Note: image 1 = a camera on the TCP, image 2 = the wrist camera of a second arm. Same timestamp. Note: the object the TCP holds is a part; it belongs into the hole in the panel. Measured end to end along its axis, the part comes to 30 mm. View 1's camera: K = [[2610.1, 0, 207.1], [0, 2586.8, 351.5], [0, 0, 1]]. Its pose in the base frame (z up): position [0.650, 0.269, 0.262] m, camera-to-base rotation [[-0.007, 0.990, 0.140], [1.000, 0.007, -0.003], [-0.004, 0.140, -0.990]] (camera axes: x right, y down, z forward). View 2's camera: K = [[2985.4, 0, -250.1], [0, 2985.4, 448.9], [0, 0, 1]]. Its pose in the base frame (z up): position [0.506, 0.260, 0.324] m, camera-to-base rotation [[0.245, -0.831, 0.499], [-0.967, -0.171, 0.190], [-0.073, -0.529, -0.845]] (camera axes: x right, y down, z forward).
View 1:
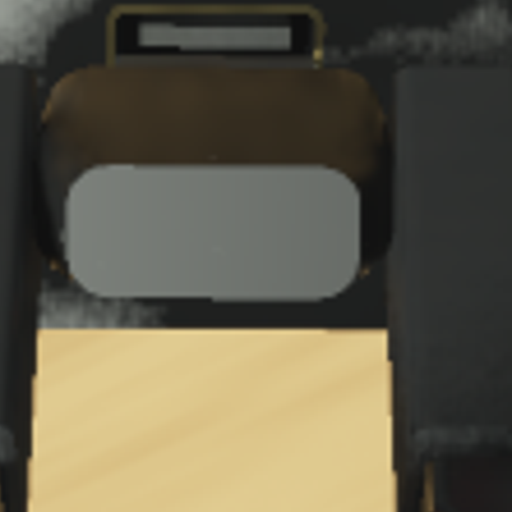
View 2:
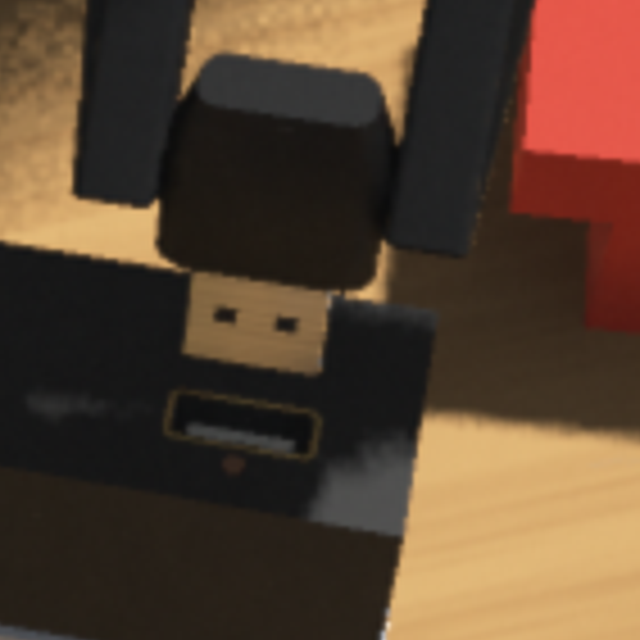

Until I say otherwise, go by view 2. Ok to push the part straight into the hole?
Yes. It's lined up and straight, so slide it straight in.
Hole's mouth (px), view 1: (215, 53)
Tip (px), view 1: (214, 91)
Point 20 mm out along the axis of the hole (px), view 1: (214, 131)
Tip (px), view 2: (253, 348)
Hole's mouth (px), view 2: (242, 424)
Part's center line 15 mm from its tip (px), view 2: (270, 223)
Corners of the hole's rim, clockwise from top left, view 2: (177, 392), (316, 415), (308, 457), (167, 432)
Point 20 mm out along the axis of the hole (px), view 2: (265, 263)
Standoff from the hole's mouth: 9.5 mm
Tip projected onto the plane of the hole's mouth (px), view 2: (242, 422)
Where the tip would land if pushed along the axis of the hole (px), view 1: (214, 56)
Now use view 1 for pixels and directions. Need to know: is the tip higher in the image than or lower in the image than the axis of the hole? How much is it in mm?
0.2 mm lower
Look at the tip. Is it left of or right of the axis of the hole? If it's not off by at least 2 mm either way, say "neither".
neither
